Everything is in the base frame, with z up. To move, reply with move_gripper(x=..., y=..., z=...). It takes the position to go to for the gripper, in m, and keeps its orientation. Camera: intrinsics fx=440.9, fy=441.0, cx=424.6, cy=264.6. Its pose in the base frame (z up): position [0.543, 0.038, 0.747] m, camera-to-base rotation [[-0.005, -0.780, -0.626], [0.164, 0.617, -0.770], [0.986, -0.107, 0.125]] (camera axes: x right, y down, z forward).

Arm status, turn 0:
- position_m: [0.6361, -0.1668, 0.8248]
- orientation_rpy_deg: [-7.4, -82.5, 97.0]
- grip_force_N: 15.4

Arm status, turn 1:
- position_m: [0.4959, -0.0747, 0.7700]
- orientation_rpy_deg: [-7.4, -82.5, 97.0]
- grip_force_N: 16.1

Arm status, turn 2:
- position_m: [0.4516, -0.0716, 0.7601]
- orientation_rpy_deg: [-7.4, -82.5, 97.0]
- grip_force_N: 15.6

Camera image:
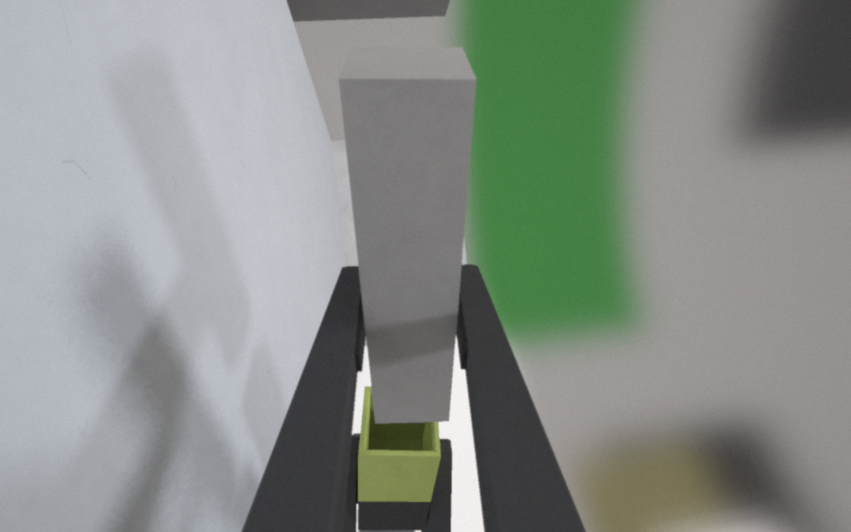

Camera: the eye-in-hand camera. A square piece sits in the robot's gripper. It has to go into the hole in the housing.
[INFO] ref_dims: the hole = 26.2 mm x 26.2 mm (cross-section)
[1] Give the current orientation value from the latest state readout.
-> [-7.4, -82.5, 97.0]
